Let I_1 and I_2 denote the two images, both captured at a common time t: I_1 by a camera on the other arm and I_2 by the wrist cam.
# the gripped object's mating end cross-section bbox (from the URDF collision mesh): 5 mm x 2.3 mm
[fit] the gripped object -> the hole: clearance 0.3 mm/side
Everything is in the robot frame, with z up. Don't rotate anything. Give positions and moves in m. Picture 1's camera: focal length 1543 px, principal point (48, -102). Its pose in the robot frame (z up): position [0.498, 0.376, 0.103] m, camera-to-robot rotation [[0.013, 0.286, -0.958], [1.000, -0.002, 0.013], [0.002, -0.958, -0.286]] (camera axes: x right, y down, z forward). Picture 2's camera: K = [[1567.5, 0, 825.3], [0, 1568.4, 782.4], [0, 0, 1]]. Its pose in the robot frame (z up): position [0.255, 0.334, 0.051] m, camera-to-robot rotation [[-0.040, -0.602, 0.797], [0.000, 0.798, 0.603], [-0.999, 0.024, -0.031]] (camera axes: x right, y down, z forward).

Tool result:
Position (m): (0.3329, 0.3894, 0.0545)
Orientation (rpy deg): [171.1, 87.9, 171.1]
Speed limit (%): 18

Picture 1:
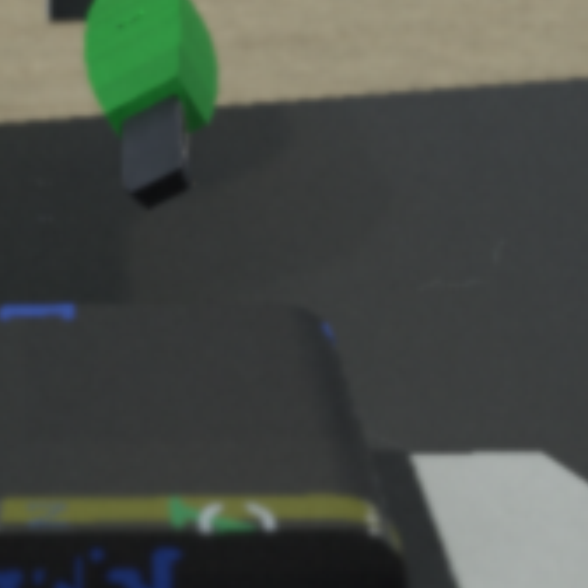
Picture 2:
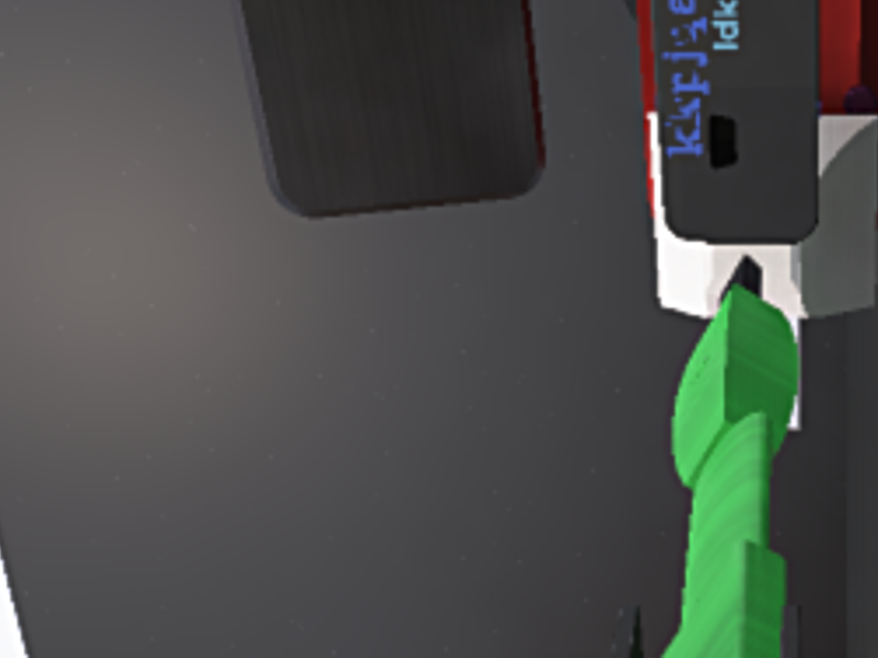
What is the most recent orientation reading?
[171.1, 87.9, 171.1]

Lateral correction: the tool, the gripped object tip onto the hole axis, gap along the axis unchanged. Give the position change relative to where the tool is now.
(0.0001, -0.0046, 0.0031)

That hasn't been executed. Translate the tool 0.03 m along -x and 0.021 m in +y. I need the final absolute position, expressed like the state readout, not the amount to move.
(0.3029, 0.4104, 0.0545)
